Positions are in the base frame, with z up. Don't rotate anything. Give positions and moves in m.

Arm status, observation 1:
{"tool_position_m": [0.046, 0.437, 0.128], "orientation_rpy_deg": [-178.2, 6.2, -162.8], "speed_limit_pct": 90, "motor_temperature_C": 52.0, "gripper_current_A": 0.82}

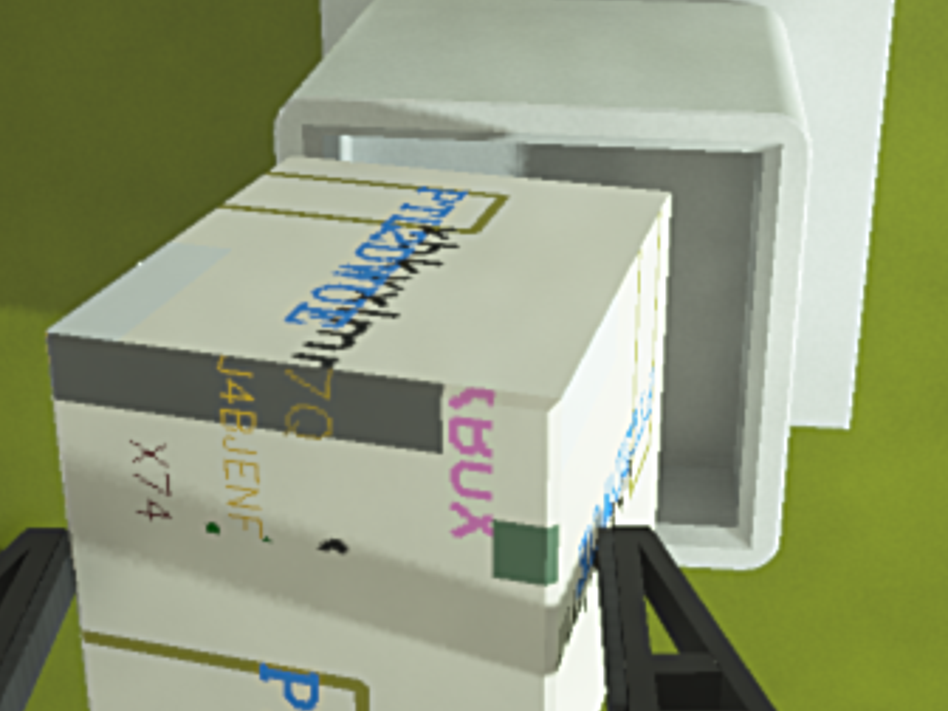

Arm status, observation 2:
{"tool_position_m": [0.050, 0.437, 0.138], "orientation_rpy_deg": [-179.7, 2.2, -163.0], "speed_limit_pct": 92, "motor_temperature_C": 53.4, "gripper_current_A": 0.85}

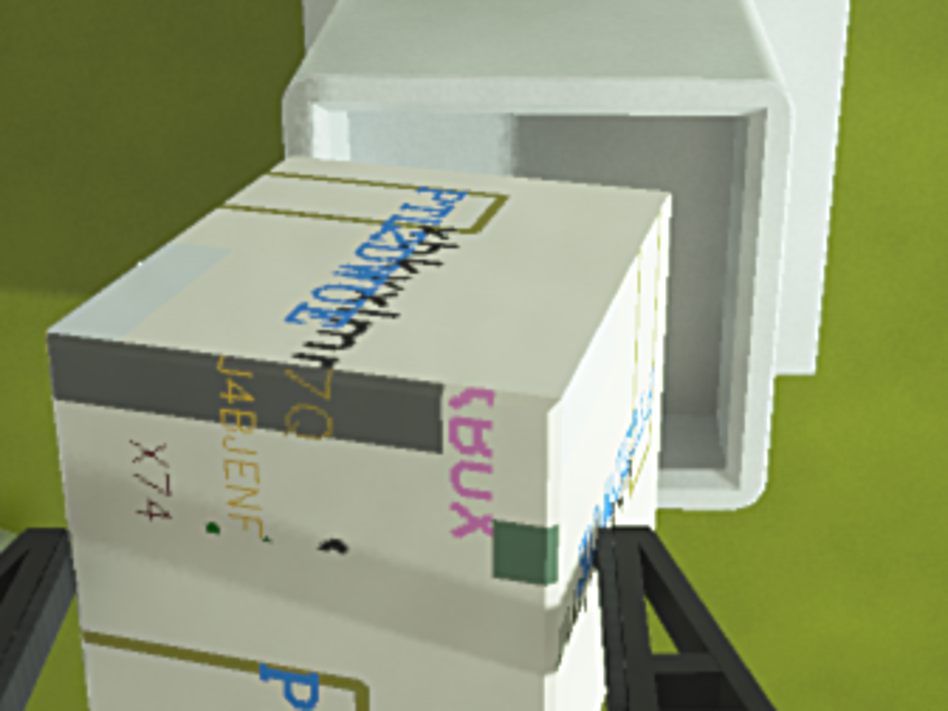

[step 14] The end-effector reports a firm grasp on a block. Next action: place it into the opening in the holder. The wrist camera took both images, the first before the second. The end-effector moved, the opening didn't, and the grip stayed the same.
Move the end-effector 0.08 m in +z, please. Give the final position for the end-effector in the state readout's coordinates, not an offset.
[0.050, 0.437, 0.218]
